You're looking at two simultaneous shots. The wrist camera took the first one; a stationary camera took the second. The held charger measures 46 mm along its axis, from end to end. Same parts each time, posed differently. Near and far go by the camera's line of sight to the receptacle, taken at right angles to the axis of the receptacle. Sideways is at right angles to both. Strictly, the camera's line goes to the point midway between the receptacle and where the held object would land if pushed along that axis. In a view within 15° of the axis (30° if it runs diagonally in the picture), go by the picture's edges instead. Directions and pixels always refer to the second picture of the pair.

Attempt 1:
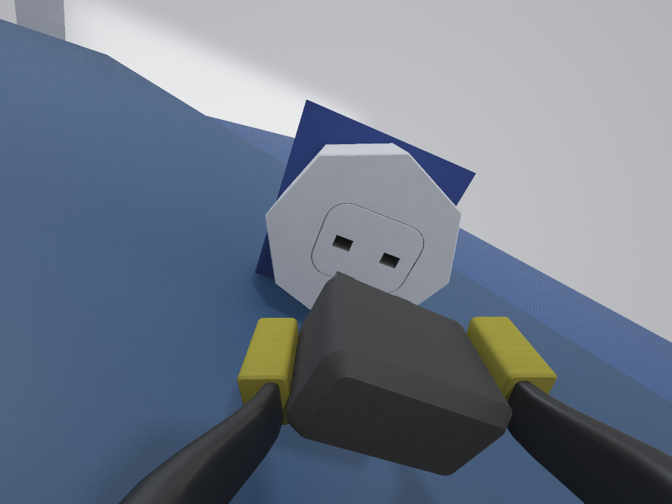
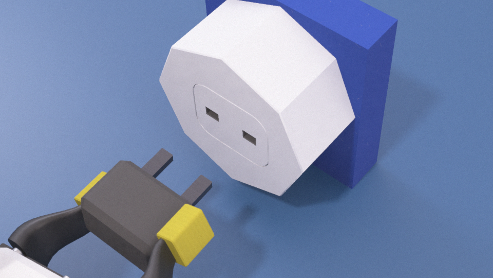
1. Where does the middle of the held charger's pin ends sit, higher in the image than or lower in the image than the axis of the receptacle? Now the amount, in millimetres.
0.1 mm lower

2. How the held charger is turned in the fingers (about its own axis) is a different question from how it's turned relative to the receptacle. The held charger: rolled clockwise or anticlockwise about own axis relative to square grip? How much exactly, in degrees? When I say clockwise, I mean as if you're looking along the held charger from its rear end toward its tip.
26 degrees clockwise
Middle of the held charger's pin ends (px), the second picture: [187, 166]
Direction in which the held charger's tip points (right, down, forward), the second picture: [0.61, -0.64, 0.47]

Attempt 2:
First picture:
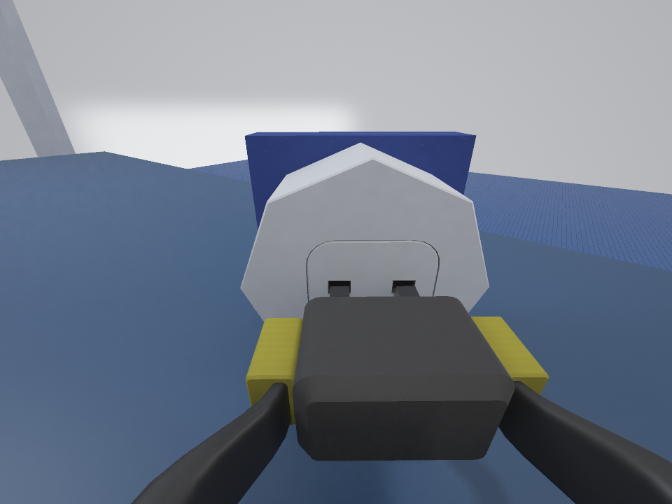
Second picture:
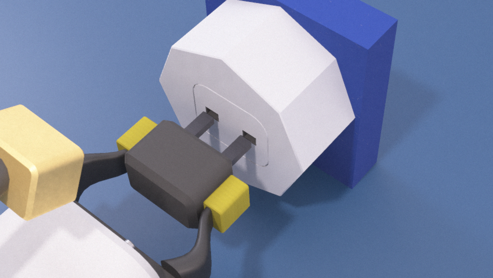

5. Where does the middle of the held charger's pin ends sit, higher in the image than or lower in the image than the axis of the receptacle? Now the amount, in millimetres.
0.0 mm

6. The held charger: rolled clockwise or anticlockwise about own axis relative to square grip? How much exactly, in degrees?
0 degrees
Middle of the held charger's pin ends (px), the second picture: [227, 128]
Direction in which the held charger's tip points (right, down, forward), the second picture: [0.64, -0.62, 0.45]

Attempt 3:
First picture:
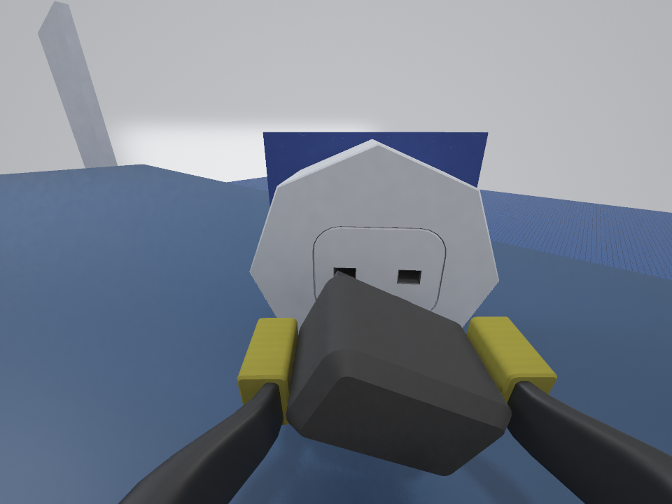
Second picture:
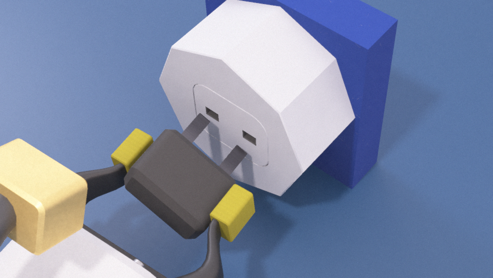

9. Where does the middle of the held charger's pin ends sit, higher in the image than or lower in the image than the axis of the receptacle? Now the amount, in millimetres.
0.3 mm lower

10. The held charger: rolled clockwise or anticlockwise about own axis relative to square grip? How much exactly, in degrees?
27 degrees clockwise
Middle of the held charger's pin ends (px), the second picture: [222, 134]
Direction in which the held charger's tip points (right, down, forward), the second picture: [0.57, -0.69, 0.44]

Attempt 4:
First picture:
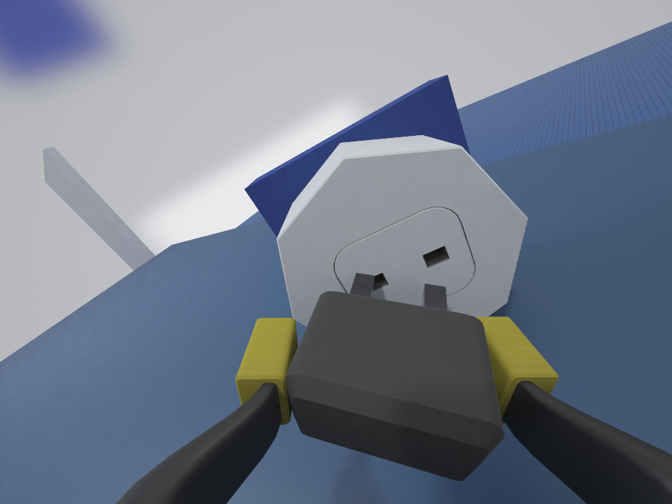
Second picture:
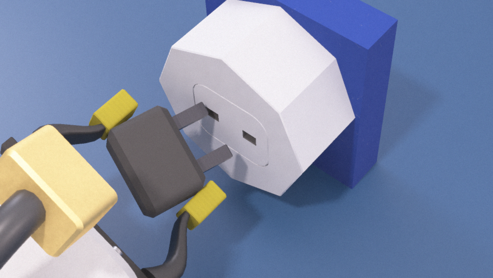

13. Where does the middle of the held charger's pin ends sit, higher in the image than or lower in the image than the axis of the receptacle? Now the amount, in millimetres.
3.0 mm higher

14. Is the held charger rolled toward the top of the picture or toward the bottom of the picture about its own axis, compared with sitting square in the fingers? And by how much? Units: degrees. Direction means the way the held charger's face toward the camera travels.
1 degree up
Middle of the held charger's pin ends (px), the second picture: [217, 129]
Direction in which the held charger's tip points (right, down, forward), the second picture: [0.85, -0.46, 0.27]
